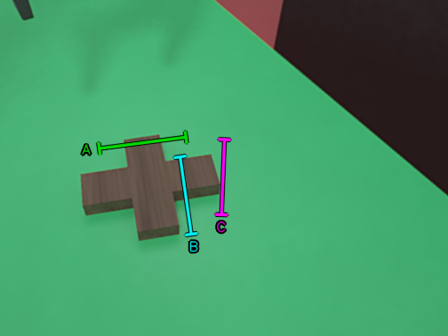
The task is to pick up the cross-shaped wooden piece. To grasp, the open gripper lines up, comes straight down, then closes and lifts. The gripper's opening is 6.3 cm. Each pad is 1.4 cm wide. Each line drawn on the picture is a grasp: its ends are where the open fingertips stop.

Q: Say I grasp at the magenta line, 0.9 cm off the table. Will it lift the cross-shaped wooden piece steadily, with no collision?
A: No
